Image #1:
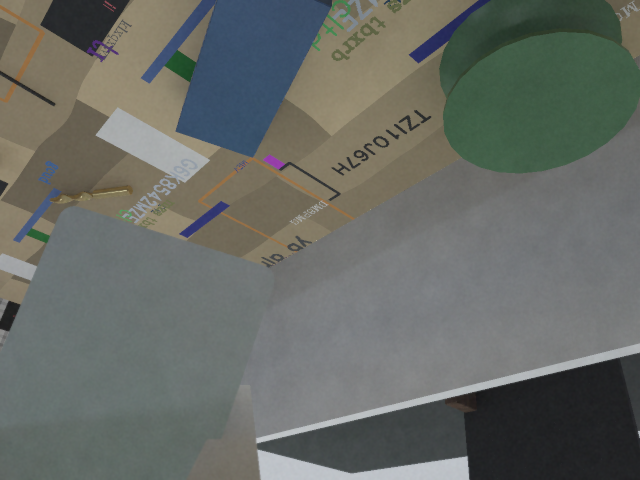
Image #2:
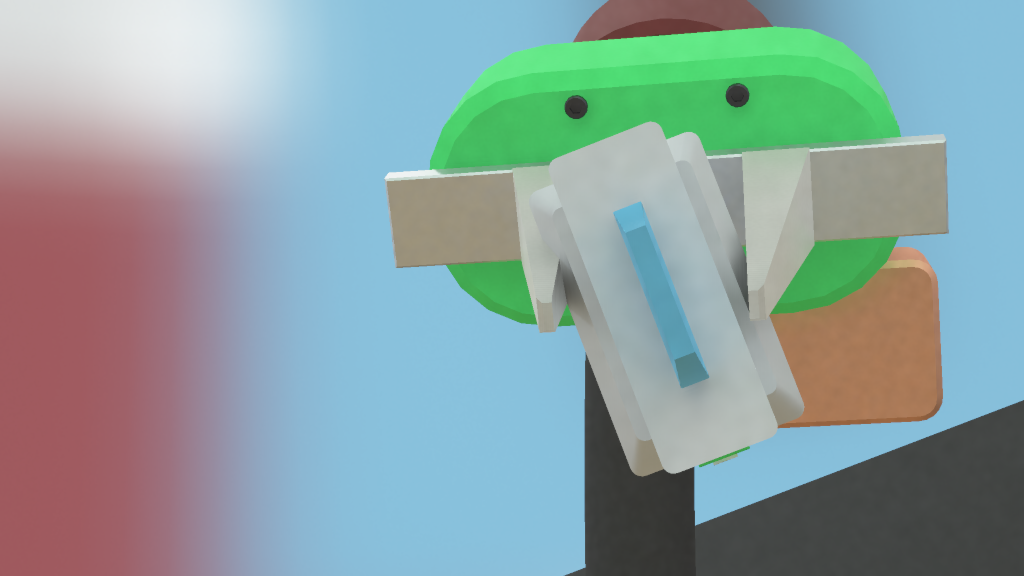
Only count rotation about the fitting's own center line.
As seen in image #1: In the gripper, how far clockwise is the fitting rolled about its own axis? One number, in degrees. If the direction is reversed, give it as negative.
18
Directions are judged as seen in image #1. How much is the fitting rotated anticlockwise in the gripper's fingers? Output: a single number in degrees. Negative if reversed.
-18
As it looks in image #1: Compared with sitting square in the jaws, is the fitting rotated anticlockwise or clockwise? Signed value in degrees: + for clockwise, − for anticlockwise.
18
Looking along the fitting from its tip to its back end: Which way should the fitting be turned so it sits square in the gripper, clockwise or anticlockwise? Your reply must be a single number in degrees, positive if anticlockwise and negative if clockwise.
-18
